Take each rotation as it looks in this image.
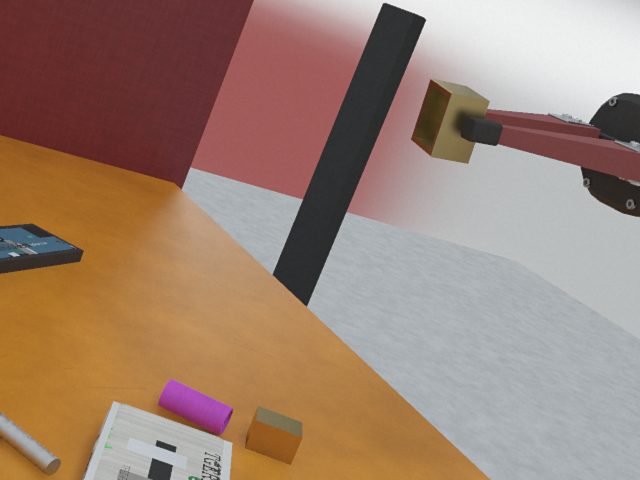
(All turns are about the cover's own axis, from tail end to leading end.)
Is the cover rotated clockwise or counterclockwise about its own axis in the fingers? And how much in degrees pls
5° clockwise
